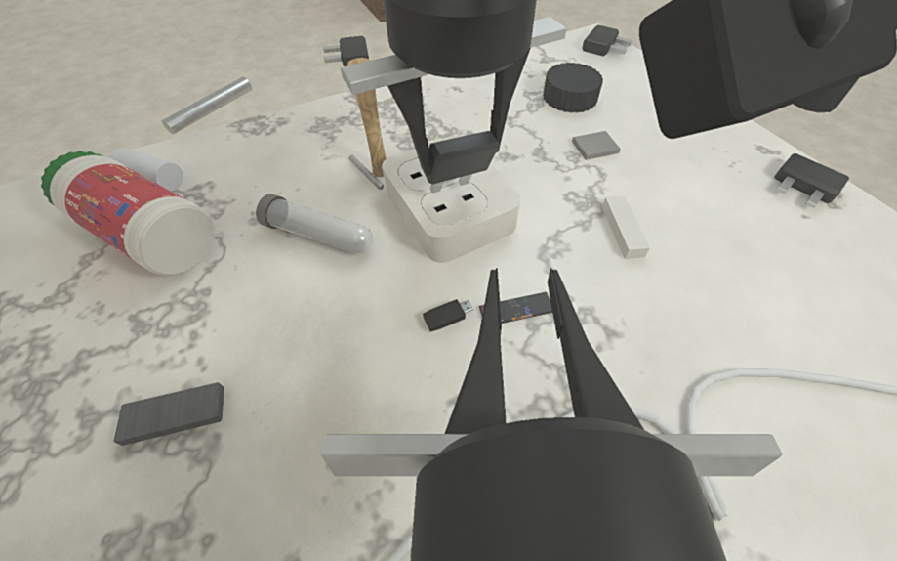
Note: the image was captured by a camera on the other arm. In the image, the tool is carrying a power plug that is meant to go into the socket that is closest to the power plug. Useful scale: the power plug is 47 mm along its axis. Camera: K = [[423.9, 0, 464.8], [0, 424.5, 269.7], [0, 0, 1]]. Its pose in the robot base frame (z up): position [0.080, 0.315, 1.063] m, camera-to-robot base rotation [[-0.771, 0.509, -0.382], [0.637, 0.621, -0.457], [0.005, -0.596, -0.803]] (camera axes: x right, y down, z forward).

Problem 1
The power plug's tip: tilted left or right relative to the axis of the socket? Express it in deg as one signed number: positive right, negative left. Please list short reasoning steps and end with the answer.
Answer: Tip at [449, 186]
30 mm back along its center line: [459, 160]
If it were straight, that would be at [447, 151]
The difference has a component of 11.3 px right
At about 1.57 px/mm, that's 11.3 / 1.57 = 7.2 mm
Its tail end leans asin(7.2 / 30) = 14° that way, so its tip points left
=> -14

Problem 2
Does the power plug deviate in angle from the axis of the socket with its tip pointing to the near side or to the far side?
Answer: far side

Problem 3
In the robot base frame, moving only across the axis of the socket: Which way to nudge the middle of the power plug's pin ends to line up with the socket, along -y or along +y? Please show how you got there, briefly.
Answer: Move right ≈ 3.3 mm, along [-0.80, 0.61, 0.00]
Move to the far side ≈ -7.3 mm, along [-0.61, -0.80, 0.00]
y: 3.3 × 0.61 + -7.3 × -0.8 = 7.9 mm
=> +y

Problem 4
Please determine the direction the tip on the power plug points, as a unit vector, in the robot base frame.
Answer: [0.05, -0.33, -0.94]

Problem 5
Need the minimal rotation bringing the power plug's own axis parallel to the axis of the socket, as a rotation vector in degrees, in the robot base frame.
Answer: [19, 3, 0]

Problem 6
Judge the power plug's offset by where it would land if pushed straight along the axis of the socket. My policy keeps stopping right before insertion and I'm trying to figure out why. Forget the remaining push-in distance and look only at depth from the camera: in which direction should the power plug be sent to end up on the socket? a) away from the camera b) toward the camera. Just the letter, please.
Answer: b

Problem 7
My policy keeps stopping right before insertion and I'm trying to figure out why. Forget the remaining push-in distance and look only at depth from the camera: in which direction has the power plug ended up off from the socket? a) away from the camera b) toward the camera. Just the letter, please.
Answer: a

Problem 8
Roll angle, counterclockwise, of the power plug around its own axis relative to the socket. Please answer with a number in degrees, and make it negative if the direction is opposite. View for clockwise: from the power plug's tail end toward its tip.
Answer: -2

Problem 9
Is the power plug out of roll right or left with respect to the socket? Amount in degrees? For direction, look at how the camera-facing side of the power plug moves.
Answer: left, 2°
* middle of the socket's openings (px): [454, 202]
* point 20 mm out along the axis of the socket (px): [453, 180]
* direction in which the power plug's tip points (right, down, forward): [-0.25, 0.38, 0.89]
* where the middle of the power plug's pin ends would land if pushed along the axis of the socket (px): [449, 195]
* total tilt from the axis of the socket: 19°
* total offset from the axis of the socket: 8.0 mm
